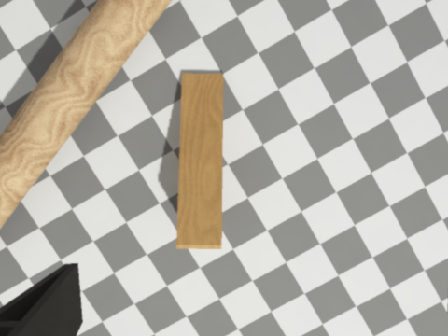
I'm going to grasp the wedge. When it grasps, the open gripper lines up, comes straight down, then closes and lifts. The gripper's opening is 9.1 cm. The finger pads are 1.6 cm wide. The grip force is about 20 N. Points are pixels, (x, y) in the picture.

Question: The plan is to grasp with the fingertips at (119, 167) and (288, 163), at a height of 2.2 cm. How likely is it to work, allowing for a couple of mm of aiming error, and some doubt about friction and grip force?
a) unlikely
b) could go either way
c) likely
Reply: b
